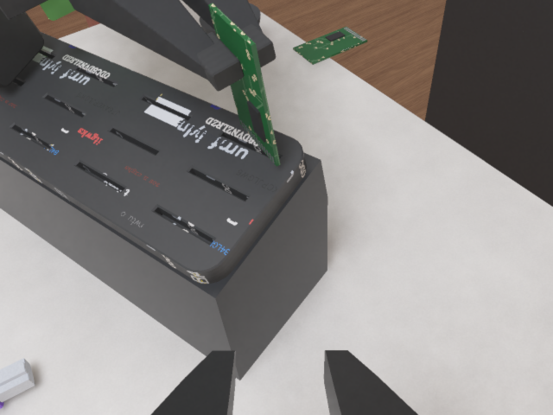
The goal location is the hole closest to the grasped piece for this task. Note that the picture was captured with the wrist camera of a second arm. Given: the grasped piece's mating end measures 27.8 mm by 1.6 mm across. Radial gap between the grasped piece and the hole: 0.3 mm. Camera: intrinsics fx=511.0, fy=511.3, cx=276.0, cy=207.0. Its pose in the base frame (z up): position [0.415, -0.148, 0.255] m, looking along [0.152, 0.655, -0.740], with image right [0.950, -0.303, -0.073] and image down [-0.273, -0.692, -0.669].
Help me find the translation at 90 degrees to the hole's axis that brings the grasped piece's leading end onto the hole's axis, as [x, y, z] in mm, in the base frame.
[-3.6, 3.7, -0.1]
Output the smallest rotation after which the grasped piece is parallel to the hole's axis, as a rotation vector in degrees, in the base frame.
[3, -4, 0]
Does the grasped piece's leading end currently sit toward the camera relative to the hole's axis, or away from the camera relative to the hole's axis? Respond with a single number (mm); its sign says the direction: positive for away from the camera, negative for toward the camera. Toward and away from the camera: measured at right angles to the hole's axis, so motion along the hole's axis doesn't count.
-4
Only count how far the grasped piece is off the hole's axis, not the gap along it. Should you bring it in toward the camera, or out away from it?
Out away from it
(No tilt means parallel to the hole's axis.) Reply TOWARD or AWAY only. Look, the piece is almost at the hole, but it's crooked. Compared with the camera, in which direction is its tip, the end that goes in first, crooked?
TOWARD
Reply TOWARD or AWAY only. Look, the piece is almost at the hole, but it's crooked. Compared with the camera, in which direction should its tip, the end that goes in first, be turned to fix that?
AWAY
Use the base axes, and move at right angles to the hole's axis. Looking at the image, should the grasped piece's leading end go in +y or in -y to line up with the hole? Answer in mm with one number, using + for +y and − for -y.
4
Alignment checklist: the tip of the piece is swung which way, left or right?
left
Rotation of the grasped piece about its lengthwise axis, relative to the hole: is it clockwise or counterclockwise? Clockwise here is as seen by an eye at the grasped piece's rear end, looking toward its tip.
Clockwise
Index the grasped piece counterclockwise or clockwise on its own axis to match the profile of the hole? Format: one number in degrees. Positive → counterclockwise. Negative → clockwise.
23
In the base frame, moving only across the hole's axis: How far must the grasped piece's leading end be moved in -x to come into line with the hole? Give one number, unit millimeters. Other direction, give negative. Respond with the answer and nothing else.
4
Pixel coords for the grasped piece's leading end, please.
(259, 144)
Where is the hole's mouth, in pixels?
(249, 144)
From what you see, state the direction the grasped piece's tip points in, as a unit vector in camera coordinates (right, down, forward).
[0.14, 0.59, 0.79]
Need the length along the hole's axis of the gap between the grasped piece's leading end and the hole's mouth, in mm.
2 mm
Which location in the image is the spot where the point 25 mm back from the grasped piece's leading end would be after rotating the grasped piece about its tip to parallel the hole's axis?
(244, 97)
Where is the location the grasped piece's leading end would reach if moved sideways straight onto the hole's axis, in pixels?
(248, 141)
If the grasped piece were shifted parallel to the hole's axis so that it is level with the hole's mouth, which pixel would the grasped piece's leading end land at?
(261, 148)
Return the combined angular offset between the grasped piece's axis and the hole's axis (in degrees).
4 deg
